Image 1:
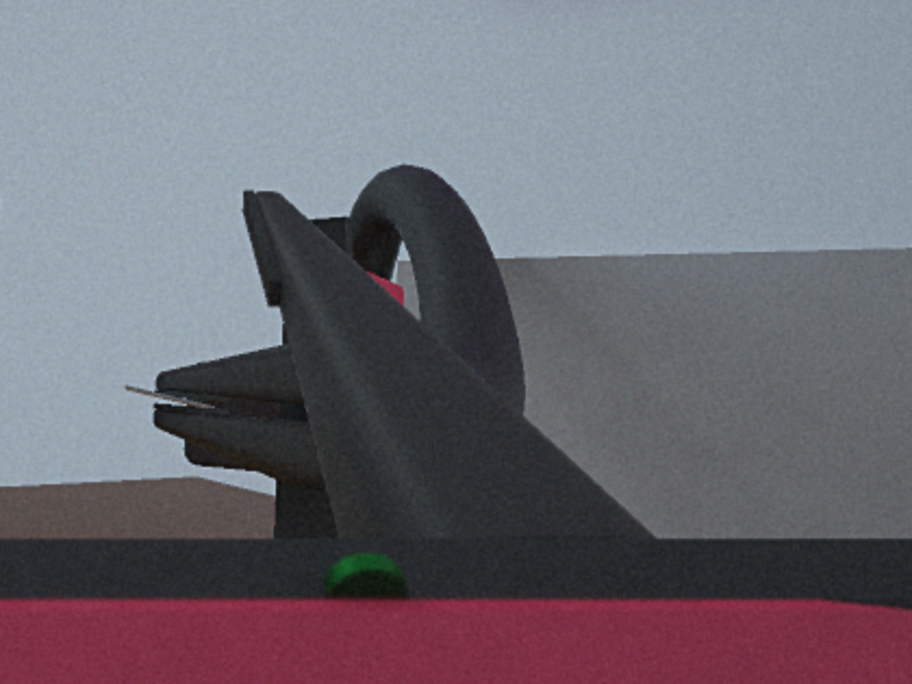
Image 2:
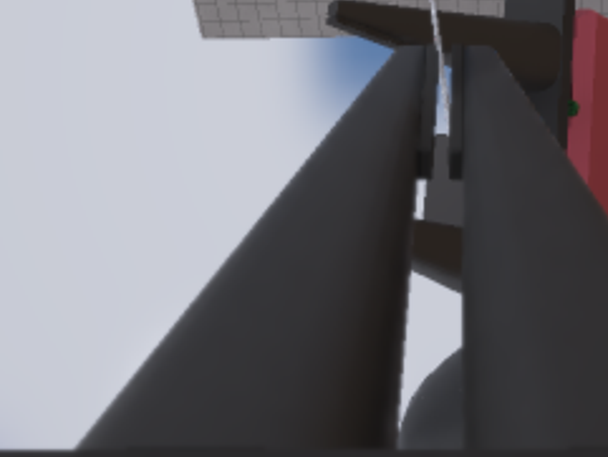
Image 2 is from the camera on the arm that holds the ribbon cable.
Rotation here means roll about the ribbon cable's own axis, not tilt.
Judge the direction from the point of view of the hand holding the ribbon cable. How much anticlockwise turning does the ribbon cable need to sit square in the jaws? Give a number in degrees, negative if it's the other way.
-9
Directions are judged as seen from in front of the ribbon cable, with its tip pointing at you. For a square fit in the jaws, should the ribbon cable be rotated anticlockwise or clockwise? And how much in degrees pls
9° anticlockwise
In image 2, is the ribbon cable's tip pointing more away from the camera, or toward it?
away
